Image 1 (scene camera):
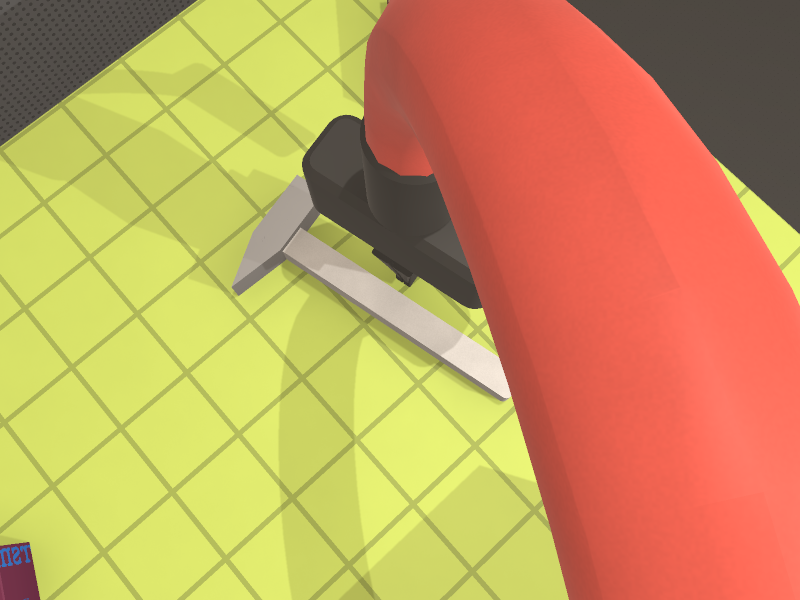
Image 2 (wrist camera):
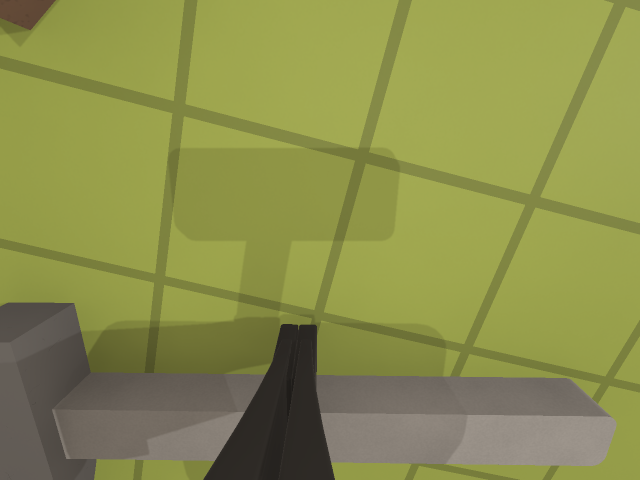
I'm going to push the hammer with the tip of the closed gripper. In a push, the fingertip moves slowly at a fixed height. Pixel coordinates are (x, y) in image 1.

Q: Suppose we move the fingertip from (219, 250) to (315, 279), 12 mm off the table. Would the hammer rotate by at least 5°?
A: Yes.
